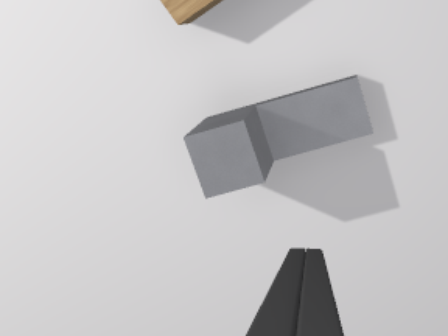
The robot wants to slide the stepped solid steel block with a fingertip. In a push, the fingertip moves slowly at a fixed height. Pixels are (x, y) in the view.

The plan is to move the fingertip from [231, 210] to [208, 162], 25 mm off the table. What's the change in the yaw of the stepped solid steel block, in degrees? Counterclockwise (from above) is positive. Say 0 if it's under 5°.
-18
